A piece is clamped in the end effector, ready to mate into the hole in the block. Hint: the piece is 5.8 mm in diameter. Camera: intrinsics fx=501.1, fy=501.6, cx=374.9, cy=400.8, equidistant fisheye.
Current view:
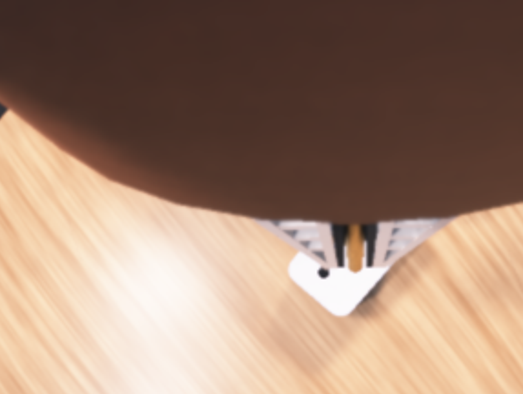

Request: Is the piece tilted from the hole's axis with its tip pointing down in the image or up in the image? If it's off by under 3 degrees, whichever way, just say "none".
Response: Down

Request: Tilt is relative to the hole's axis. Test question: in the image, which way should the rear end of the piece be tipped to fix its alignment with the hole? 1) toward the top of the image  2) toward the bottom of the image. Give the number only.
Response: 2

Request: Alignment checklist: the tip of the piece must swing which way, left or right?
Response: left

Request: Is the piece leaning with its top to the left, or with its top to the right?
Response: Top to the left

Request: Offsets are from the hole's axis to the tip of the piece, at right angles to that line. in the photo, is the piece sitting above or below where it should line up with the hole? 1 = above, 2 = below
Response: 2

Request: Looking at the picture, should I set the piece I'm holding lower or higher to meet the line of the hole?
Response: higher

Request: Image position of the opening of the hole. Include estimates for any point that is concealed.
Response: (323, 272)

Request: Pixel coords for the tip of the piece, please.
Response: (355, 266)

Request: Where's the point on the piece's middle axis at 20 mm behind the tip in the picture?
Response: (355, 251)

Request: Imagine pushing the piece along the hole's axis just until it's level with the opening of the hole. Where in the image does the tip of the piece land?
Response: (346, 276)
